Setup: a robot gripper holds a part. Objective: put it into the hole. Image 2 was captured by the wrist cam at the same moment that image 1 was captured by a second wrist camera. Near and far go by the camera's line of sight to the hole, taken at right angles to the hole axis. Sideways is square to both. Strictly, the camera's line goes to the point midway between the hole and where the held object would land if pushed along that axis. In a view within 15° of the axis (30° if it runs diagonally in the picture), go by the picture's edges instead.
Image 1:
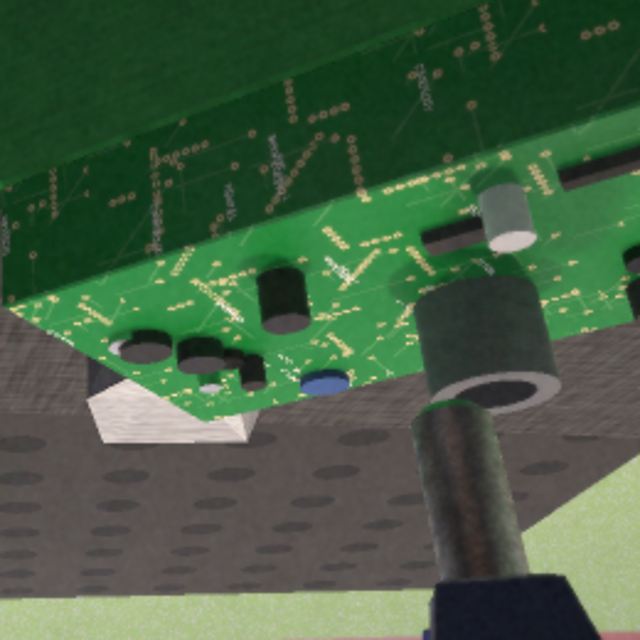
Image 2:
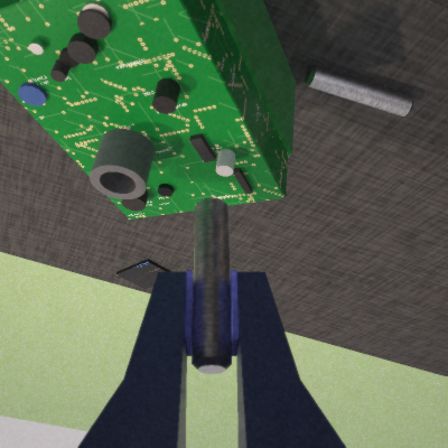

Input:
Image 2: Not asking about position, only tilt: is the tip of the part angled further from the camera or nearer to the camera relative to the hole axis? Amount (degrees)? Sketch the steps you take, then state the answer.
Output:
Tip at (211, 203)
30 mm back along its center line: (211, 323)
If it were straight, that would be at (194, 322)
The difference has a component of 1.5 px nearer to the camera
At about 1.91 px/mm, that's 1.5 / 1.91 = 0.8 mm
Its rear end leans asin(0.8 / 30) = 2° that way, so its tip points further from the camera
Answer: 2° further
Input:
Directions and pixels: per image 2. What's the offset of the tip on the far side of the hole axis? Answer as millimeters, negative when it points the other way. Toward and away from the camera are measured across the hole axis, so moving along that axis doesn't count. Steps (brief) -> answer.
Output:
Image 2: tip at (211, 203), hole at (117, 183)
Image 1: tip at (448, 411), hole at (495, 394)
Let g be the gap along the axis, d the offset away from image 2's camera, and s the offset to the right in image 2
s ≈ 24.6 mm
In image 2 it looks -1.1 mm out along the axis: 0.83 g + 0.56 d - 0.06 s = -1.1
In image 1 it looks -4.8 mm across the axis (right is positive): 0.92 d + 0.39 s = -4.8
Solving: g = 11.0 mm, d = -15.6 mm
Answer: -15.6
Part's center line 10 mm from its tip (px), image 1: (468, 502)
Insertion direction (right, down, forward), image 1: [-0.03, -0.88, 0.47]
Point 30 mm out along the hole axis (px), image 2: (89, 282)
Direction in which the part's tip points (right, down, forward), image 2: [0.00, -0.80, 0.60]
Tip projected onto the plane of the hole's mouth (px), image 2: (216, 168)
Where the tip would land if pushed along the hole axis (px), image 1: (429, 316)
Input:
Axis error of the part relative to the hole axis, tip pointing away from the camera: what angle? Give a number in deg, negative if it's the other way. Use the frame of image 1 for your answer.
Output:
7
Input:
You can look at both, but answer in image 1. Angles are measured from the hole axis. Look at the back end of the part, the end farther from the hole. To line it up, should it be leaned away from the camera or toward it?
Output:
Away
